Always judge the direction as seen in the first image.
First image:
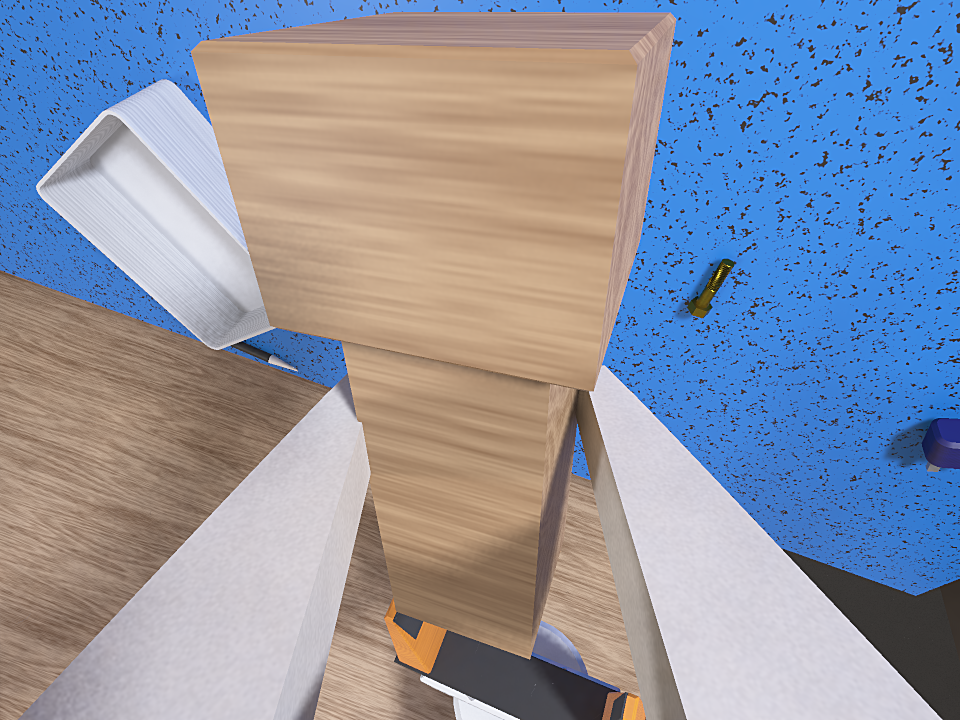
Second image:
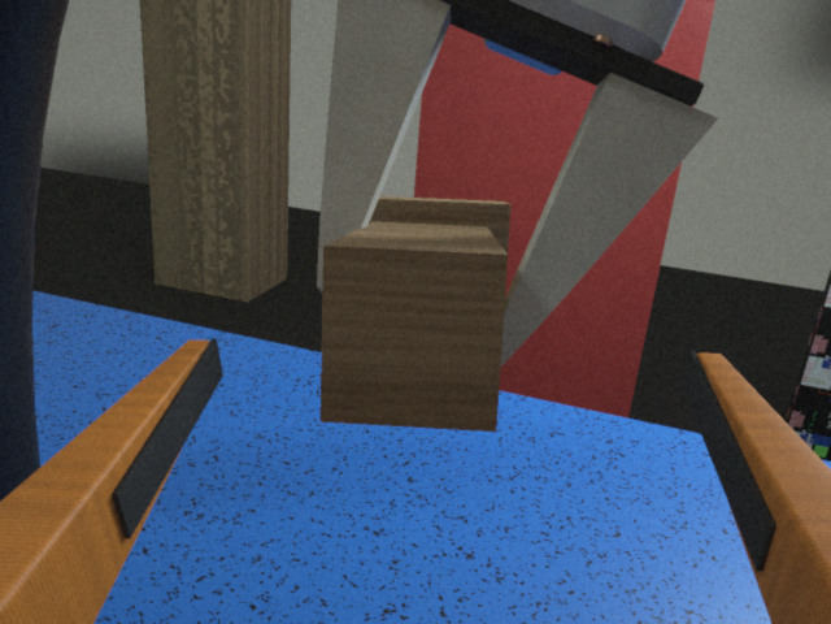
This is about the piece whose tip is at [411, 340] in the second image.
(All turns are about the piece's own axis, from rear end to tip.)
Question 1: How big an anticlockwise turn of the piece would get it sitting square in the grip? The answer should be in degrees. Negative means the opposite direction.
20.1
